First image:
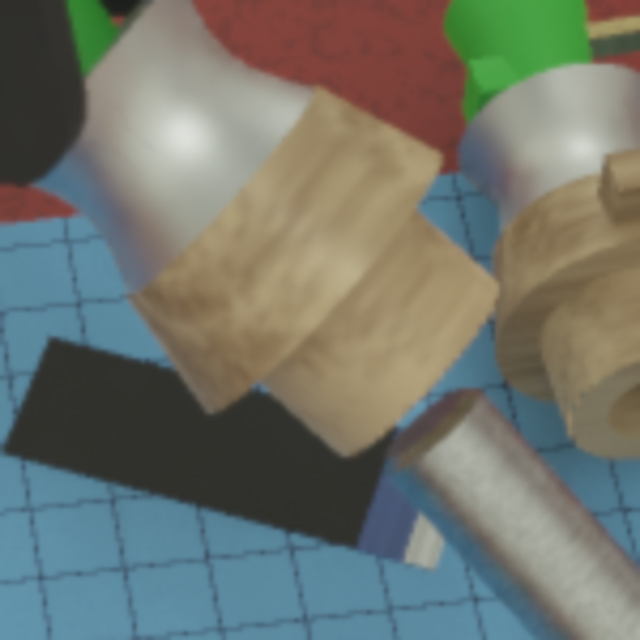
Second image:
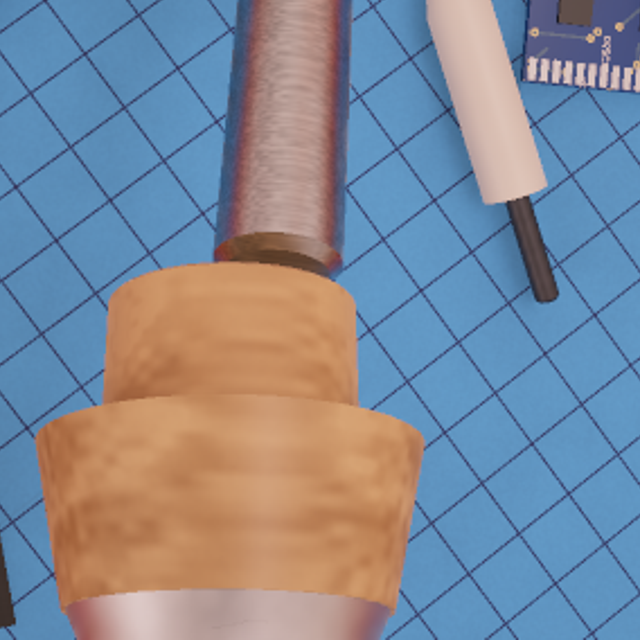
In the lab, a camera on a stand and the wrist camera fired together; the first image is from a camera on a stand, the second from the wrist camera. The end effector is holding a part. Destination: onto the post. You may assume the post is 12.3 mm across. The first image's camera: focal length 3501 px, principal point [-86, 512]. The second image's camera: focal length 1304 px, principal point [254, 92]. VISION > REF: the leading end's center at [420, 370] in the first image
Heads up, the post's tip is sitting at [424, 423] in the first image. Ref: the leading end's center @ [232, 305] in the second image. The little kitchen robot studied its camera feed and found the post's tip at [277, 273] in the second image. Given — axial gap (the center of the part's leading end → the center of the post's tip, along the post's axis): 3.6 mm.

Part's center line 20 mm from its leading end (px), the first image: [268, 234]
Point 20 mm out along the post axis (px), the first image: [287, 271]
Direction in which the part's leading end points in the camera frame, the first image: [0.75, 0.65, 0.09]
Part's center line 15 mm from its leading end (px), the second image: [230, 472]
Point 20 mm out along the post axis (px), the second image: [262, 488]
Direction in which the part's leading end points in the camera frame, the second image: [0.00, -0.88, 0.48]
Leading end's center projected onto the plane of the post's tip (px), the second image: [235, 269]
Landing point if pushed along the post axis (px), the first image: [445, 398]
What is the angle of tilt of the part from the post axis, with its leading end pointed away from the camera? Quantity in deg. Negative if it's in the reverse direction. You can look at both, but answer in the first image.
-1
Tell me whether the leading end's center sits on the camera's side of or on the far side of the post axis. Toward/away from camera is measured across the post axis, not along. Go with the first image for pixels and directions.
Far side
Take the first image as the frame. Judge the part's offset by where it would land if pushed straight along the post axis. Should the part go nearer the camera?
Yes
